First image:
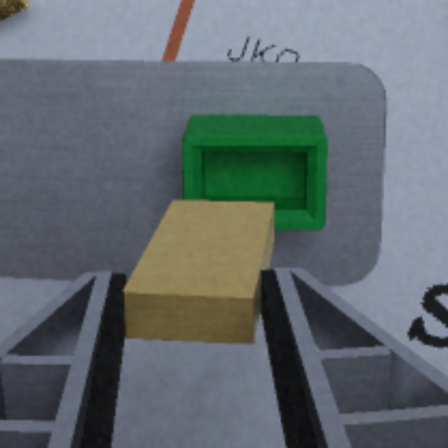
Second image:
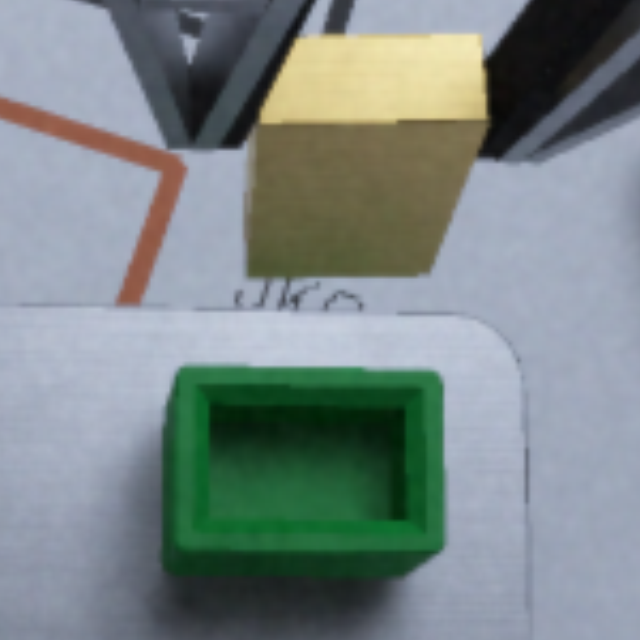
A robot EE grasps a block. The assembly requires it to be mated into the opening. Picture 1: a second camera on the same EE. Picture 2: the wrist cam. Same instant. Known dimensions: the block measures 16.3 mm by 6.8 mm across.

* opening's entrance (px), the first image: [254, 184]
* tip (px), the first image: [223, 220]
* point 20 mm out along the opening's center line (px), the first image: [254, 214]
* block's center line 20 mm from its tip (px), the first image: [206, 267]
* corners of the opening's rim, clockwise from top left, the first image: [201, 154], [308, 154], [306, 213], [201, 212]
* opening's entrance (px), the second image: [311, 459]
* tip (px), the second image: [335, 241]
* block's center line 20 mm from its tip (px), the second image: [353, 162]
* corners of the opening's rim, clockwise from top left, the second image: [211, 400], [408, 403], [410, 517], [210, 515]
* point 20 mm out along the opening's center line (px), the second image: [339, 420]
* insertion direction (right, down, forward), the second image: [0.07, 0.33, 0.94]
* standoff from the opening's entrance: 49.7 mm
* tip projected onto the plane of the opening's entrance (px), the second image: [267, 376]
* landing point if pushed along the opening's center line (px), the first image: [231, 141]

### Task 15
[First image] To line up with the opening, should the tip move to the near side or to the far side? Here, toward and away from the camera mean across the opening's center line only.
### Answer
far side

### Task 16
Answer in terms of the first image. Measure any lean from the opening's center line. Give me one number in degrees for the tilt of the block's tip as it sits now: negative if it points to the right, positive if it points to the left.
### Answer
-5°

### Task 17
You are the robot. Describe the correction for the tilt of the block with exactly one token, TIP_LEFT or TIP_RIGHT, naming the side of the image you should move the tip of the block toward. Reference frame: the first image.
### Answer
TIP_LEFT

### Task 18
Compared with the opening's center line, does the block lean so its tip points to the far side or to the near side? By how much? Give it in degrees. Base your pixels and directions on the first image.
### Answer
0°

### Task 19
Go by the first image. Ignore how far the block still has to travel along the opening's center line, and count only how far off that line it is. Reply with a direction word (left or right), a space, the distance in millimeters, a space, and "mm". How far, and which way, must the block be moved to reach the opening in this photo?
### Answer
right 5.3 mm

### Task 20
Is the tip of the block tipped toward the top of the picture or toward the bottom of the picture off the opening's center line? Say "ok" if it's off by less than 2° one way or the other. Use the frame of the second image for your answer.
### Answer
ok
